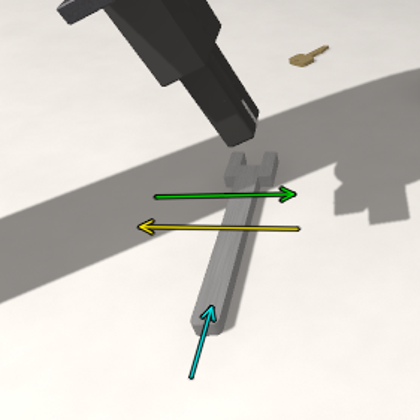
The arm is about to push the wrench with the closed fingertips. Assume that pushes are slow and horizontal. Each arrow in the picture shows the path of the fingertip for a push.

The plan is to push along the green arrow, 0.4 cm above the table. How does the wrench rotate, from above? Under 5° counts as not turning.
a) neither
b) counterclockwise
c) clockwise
c
